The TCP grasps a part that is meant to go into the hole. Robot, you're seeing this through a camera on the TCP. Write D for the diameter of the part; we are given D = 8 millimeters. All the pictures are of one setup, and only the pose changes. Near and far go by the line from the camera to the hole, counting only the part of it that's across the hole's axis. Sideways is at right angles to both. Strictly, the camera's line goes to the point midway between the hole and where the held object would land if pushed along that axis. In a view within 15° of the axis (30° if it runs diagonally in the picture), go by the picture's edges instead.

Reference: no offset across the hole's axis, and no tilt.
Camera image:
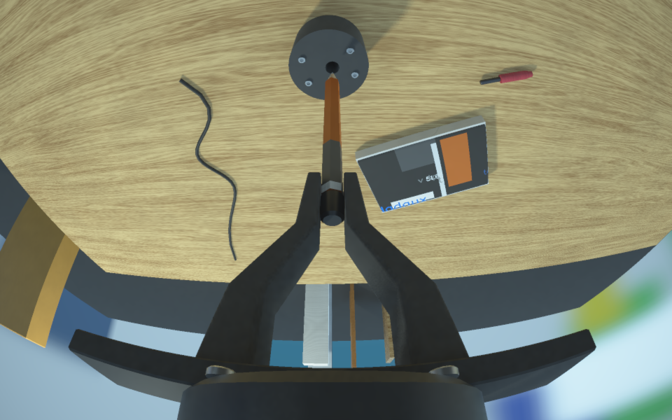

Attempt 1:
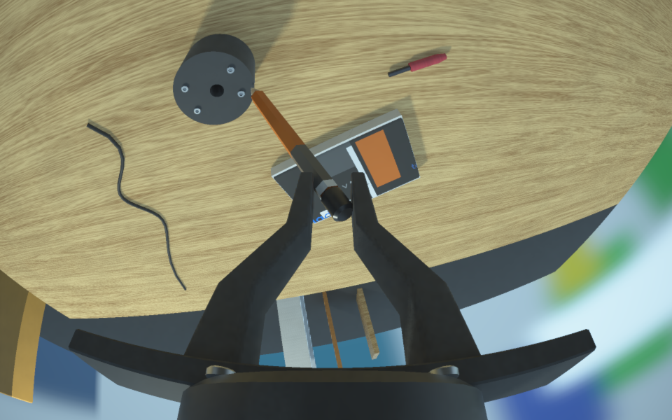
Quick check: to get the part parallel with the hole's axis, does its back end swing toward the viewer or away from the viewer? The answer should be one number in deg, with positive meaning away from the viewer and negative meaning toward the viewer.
6.3

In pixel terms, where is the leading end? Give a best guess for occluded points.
[251, 87]

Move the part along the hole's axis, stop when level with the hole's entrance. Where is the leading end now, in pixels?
[251, 86]

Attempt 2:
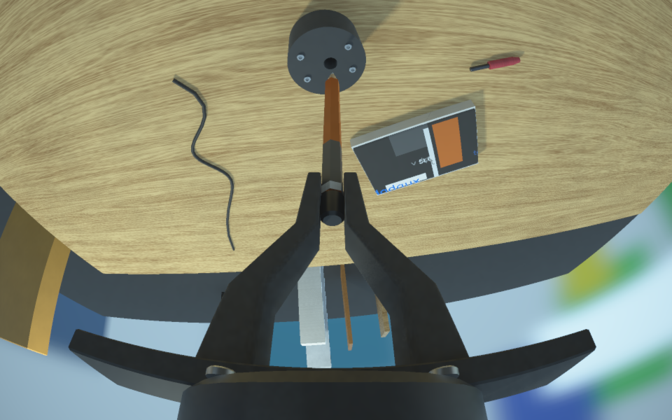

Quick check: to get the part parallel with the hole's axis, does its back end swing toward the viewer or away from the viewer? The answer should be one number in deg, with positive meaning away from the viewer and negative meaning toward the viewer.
4.9

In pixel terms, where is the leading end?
[332, 73]

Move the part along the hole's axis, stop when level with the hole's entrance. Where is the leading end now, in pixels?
[330, 63]

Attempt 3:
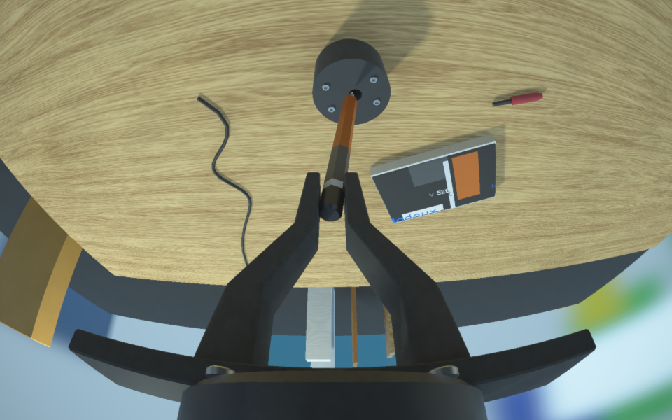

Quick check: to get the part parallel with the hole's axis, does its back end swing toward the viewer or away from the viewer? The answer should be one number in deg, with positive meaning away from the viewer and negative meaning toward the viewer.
10.2

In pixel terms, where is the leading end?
[351, 92]

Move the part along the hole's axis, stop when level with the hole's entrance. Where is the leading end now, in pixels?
[351, 90]

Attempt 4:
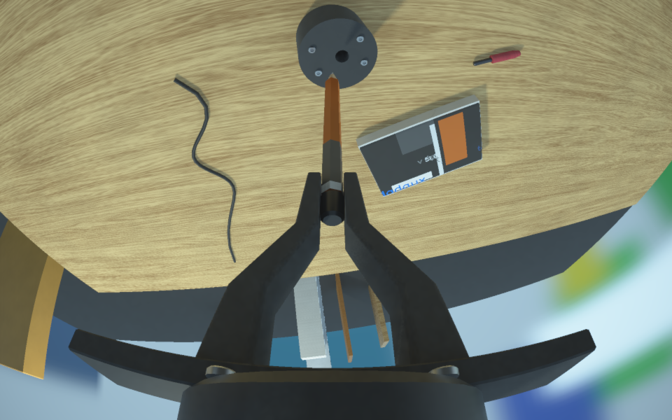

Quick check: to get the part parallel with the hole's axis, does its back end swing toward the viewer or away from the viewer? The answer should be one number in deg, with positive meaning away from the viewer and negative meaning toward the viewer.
4.1

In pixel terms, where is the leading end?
[332, 73]

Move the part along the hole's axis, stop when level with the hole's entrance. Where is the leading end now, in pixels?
[329, 65]

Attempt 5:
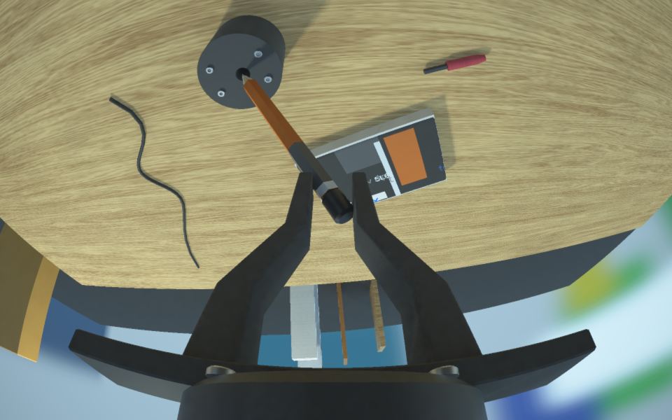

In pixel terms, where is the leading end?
[242, 74]

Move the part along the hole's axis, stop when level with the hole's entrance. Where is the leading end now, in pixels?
[243, 74]

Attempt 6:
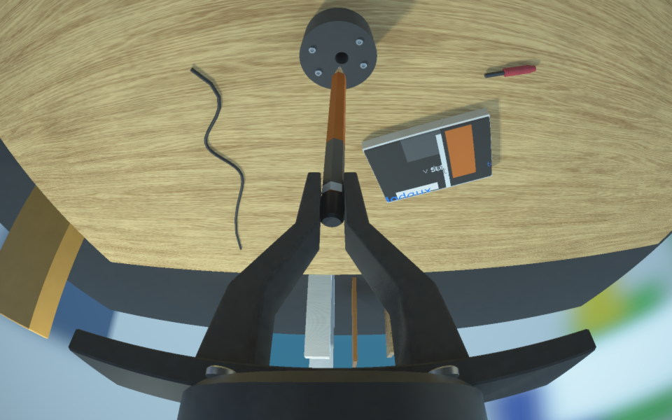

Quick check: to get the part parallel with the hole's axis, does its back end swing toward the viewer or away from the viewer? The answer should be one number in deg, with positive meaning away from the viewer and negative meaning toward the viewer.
-1.6

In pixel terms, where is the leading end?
[339, 66]

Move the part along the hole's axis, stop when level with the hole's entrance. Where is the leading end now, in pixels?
[339, 55]

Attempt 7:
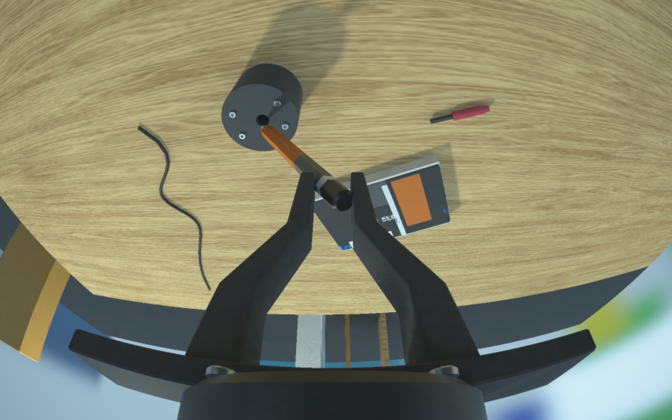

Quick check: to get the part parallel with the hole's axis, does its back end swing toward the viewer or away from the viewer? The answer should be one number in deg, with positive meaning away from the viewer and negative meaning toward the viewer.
25.9

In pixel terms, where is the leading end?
[262, 126]

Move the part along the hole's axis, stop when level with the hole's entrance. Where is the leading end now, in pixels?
[262, 124]
